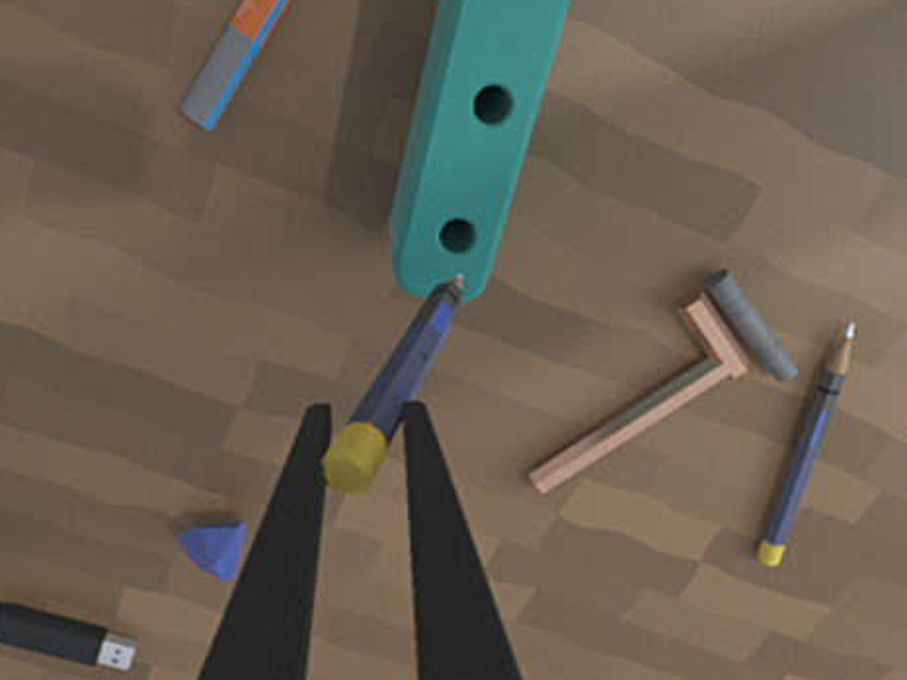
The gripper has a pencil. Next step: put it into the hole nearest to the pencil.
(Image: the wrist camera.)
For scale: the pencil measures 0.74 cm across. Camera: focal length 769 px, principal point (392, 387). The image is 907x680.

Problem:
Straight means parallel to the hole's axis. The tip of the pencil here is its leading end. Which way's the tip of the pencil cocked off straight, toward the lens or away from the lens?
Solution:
Away
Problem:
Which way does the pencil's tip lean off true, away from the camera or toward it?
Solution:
Away
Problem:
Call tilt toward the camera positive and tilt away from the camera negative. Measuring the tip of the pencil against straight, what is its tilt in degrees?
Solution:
-7°
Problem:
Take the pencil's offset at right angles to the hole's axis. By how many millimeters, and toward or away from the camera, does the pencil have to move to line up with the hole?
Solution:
8.5 mm toward the camera.
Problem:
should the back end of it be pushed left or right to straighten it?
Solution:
right
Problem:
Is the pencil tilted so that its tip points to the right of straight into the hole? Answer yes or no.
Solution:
yes
